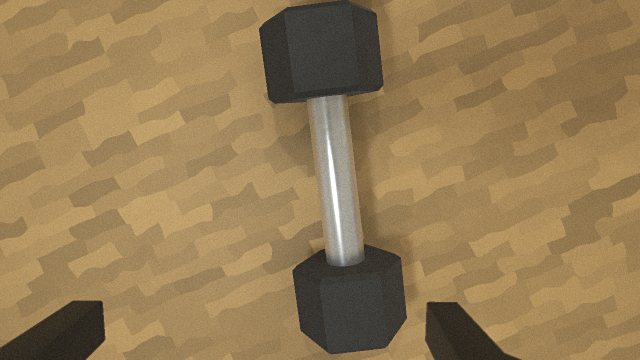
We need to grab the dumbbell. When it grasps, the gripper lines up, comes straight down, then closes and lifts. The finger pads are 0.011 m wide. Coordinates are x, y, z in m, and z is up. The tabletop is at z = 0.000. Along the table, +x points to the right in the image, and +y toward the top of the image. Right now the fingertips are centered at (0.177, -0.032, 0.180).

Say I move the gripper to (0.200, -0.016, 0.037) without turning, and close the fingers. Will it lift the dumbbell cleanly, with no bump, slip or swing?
No.

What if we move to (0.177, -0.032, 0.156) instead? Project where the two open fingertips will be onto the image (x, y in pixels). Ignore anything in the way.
(142, 285) and (407, 286)

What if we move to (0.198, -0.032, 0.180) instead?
(184, 321) and (506, 322)
